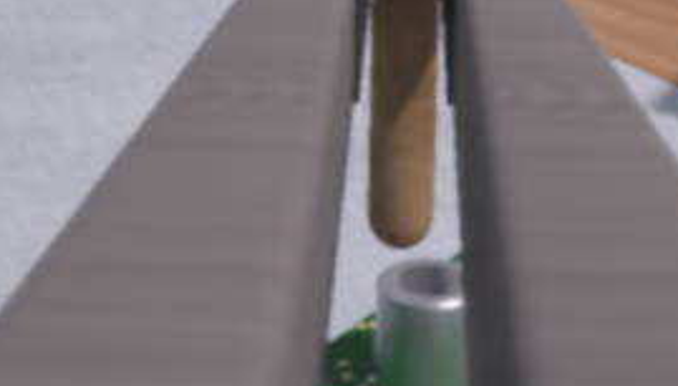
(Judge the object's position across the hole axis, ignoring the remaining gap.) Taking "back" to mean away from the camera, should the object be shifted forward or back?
back
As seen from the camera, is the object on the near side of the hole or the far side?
near
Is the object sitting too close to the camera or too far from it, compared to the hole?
Too close
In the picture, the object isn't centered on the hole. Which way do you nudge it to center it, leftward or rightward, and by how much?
Rightward, 4.2 mm
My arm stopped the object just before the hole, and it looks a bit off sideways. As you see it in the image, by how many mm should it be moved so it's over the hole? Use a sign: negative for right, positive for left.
-4.2 mm
